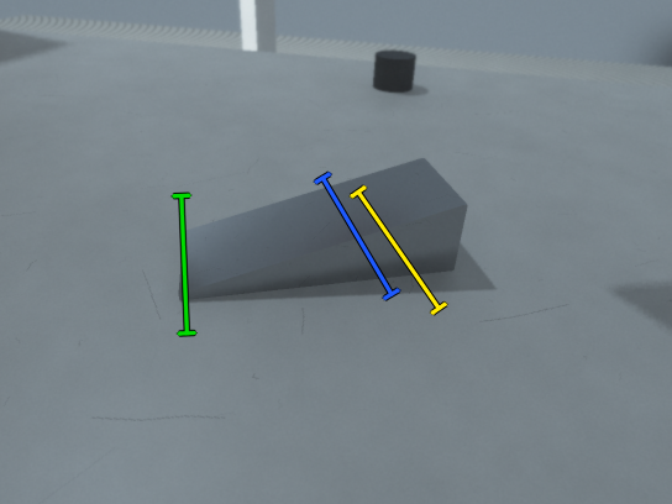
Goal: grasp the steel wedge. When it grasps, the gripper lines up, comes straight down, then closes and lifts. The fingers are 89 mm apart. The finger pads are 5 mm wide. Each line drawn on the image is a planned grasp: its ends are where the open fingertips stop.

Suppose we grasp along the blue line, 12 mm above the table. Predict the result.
It's held firmly, and lifts cleanly.
